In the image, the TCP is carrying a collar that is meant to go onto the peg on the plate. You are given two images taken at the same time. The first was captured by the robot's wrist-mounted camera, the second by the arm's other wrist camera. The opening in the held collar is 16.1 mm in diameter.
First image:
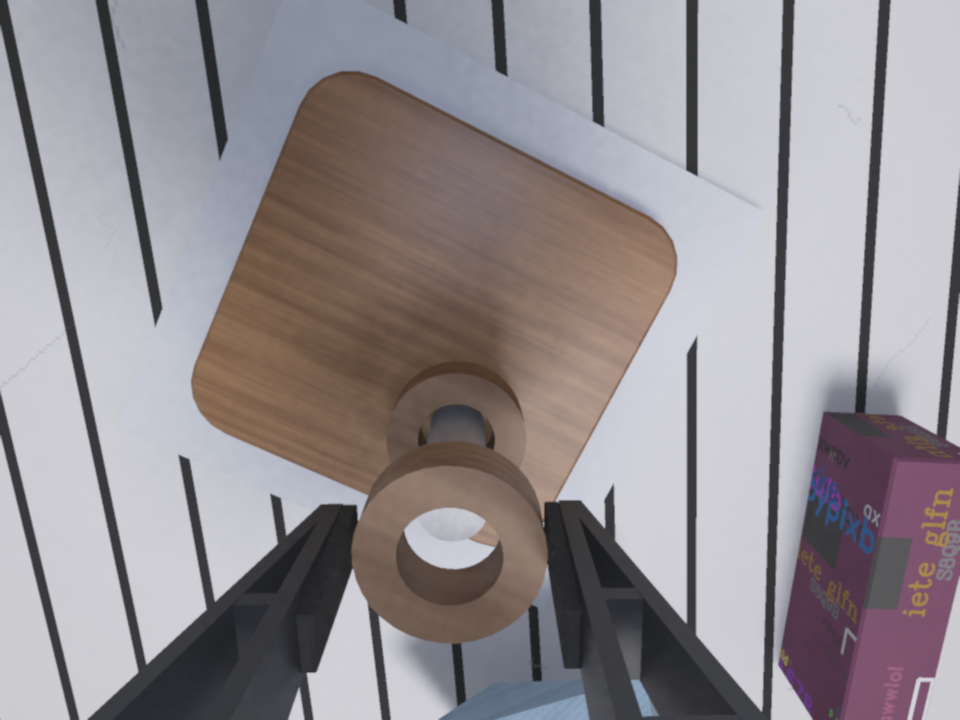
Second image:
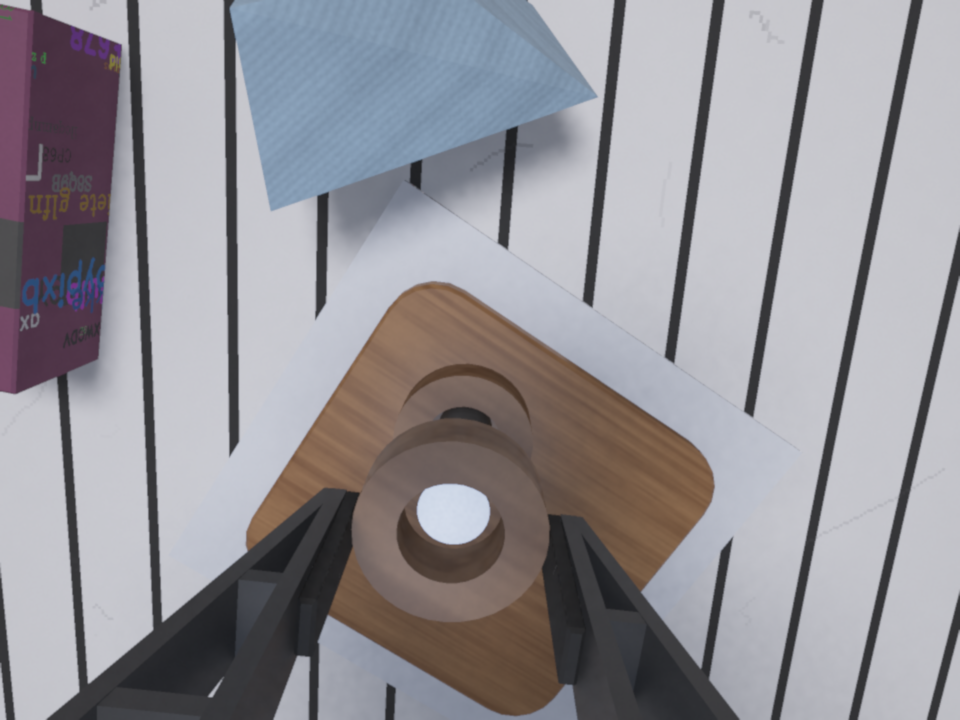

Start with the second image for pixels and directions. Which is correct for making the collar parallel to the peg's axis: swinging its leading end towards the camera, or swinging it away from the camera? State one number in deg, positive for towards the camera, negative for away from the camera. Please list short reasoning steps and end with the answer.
If it were straight, the collar would be seen about 25° from end-on
It's seen about 25° from end-on
Its tail end leans 25 - 25 = 0°
Answer: 0
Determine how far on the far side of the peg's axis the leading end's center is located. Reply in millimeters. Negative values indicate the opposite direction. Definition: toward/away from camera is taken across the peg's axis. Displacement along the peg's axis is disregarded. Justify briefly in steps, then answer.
The second image: leading end at (453, 503), peg at (453, 511)
The first image: leading end at (452, 524), peg at (452, 508)
Let g be the gap along the axis, d the offset away from the second image's camera, and s the offset to the right in the second image
s ≈ -0.1 mm
In the second image it looks -1.2 mm out along the axis: 0.43 g + 0.9 d = -1.2
In the first image it looks 2.5 mm out along the axis: 0.43 g - 0.9 d + 0.06 s = 2.5
Solving: g = 1.5 mm, d = -2.1 mm
Answer: -2.1
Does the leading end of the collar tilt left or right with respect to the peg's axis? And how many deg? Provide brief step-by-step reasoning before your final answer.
Leading end at (453, 503)
10 mm back along its center line: (450, 532)
If it were straight, that would be at (449, 532)
The difference has a component of 1.2 px right
At about 6.7 px/mm, that's 1.2 / 6.7 = 0.2 mm
Its tail end leans asin(0.2 / 10) = 1° that way, so its leading end points left
Answer: 1 deg left
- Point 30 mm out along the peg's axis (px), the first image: (445, 614)
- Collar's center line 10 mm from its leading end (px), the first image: (449, 555)
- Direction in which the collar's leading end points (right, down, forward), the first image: [0.00, -0.24, 0.97]
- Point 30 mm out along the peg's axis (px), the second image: (438, 616)
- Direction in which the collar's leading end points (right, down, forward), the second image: [0.00, -0.24, 0.97]
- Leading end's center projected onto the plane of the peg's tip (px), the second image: (454, 499)
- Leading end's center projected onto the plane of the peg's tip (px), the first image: (453, 520)
